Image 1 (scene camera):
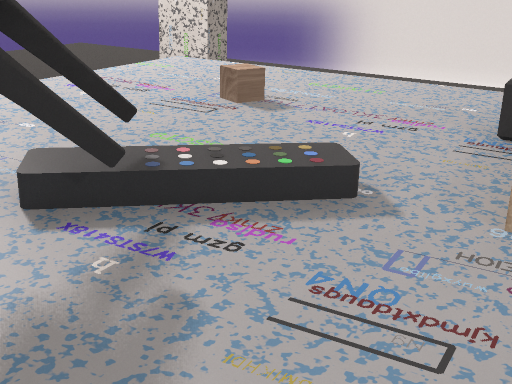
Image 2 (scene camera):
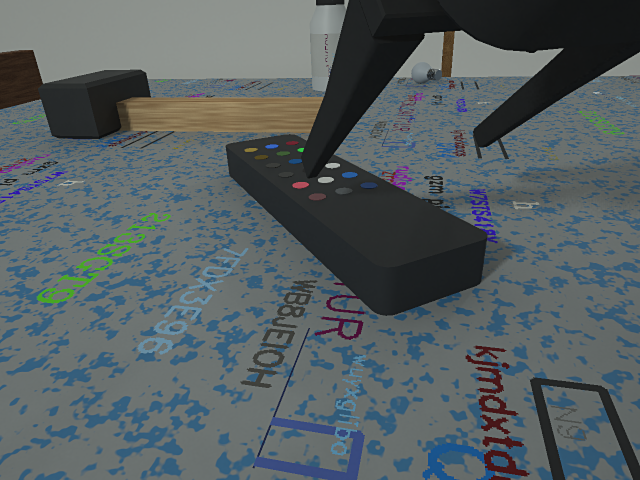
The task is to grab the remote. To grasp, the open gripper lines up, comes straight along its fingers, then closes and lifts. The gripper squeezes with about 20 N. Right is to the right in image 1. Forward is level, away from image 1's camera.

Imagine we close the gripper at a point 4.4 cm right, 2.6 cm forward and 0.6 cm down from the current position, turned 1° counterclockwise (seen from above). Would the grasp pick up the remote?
No.
